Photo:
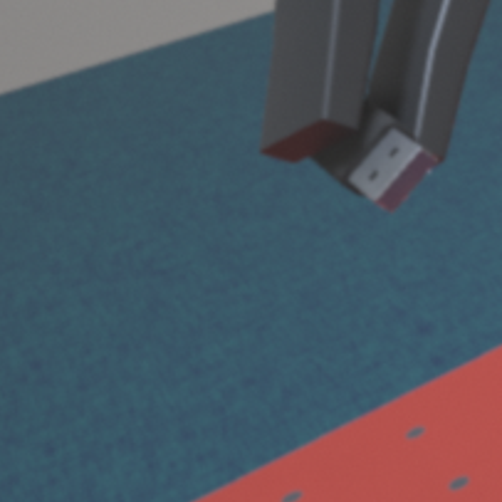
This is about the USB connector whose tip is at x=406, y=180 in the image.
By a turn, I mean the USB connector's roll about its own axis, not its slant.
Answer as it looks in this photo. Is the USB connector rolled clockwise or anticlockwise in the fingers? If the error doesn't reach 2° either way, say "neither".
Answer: Clockwise
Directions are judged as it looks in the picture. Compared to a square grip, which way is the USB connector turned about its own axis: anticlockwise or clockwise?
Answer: Clockwise
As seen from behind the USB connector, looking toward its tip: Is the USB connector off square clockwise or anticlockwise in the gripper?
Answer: Anticlockwise
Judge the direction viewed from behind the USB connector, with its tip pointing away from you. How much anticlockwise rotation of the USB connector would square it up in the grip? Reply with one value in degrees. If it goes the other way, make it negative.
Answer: -15
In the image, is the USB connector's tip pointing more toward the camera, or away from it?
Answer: Toward
